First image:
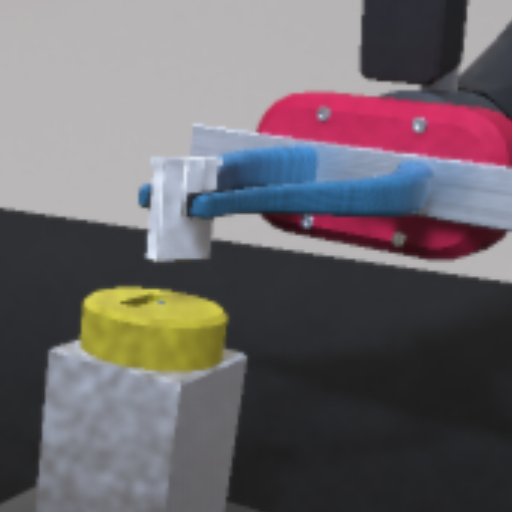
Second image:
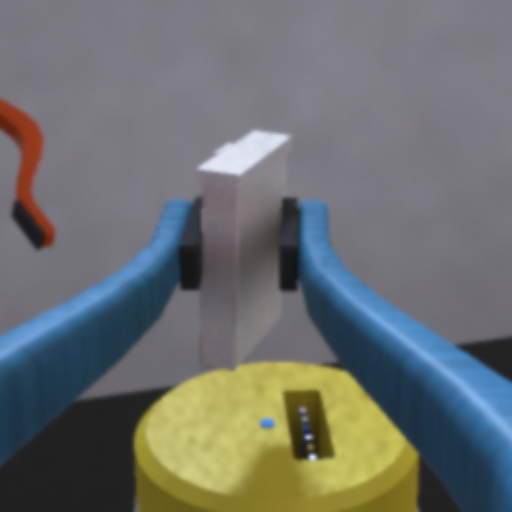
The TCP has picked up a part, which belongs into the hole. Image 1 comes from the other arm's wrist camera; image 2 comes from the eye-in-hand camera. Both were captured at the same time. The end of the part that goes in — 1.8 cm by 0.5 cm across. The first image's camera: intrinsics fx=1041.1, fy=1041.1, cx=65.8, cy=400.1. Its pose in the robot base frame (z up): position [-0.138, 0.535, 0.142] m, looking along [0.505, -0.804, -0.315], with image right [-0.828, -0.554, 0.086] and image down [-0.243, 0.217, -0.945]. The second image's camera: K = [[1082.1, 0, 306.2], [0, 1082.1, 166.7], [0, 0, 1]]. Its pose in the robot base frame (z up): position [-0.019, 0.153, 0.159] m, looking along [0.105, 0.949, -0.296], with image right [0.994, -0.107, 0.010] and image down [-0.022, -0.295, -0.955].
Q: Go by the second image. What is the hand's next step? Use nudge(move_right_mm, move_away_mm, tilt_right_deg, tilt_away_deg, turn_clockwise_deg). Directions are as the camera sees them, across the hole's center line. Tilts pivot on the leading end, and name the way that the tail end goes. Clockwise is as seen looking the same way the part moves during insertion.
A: nudge(9.0, 0.8, -2, 0, -24)
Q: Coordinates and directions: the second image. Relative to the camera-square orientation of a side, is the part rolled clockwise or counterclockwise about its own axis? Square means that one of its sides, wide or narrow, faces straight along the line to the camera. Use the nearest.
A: Clockwise
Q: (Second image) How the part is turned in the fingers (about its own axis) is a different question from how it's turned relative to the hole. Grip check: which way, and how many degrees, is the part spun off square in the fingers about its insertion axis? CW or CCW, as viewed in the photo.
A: CW 18°
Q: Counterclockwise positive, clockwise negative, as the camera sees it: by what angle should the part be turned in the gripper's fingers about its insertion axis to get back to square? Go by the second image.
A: 18°
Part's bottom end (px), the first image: (178, 258)
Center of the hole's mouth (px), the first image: (143, 300)
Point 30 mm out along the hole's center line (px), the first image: (155, 190)
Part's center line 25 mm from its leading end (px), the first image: (186, 163)
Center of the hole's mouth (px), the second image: (307, 422)
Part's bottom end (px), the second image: (241, 340)
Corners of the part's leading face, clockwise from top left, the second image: (248, 311), (281, 317), (234, 372), (198, 365)
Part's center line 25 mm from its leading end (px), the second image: (247, 162)
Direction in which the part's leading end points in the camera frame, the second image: [-0.04, 0.96, 0.29]
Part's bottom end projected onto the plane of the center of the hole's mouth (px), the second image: (242, 426)
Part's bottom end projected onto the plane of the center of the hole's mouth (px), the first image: (172, 306)
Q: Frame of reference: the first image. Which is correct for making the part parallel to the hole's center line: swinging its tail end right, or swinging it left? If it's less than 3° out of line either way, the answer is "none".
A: none
